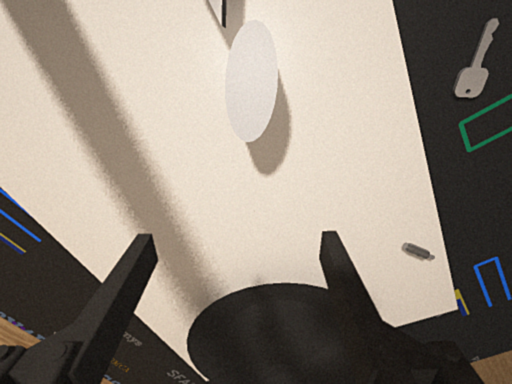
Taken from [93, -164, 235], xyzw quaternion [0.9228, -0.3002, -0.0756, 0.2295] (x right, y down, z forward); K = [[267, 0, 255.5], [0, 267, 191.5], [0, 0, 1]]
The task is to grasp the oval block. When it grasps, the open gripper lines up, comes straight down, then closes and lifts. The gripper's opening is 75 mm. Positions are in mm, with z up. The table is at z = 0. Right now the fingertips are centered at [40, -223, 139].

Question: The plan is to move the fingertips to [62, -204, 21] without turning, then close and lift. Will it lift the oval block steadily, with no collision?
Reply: Yes

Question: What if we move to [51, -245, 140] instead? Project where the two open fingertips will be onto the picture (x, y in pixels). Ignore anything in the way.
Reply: [205, 267] and [364, 265]

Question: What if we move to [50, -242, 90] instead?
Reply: [214, 208] and [333, 206]

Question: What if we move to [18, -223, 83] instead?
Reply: [160, 207] and [273, 205]

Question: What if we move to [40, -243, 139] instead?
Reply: [185, 273] and [340, 271]

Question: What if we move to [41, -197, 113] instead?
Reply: [137, 179] and [286, 176]

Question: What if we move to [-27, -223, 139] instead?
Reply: [65, 306] and [208, 304]

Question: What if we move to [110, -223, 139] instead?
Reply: [283, 163] and [481, 159]

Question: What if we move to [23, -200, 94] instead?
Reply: [133, 185] and [260, 183]
